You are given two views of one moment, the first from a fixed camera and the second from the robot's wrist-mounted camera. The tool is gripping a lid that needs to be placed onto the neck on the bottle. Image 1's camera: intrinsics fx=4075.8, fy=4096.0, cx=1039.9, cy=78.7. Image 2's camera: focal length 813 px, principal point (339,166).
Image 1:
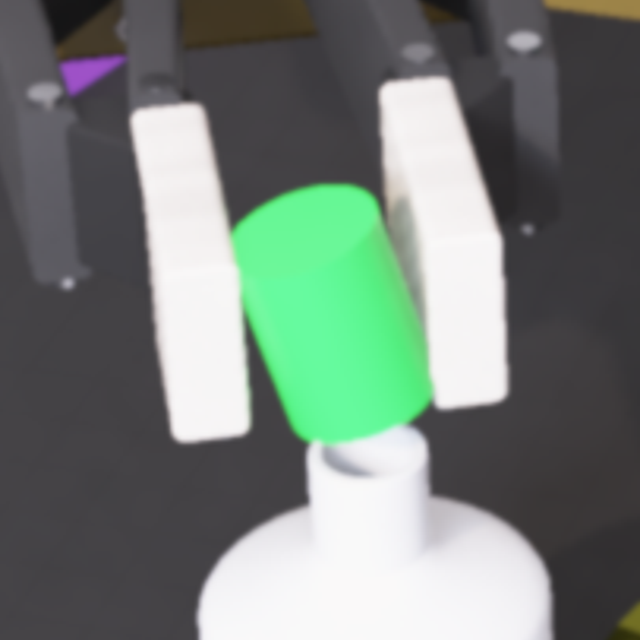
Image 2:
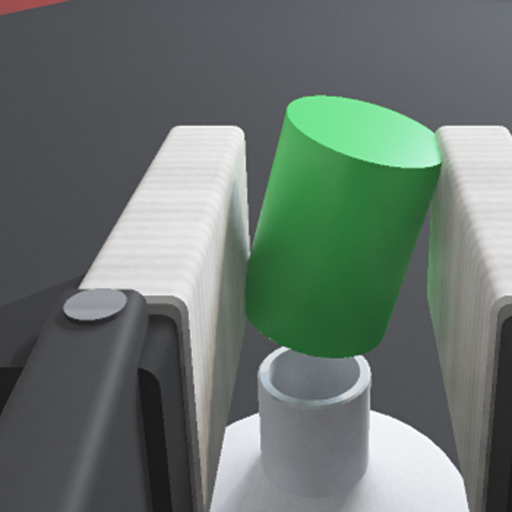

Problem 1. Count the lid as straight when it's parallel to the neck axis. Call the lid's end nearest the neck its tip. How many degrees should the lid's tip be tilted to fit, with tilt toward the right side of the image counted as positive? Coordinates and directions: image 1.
-15°
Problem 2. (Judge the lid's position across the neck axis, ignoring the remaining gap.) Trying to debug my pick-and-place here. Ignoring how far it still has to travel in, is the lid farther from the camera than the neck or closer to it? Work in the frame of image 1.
Closer
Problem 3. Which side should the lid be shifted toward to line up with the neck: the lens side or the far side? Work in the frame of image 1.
the far side
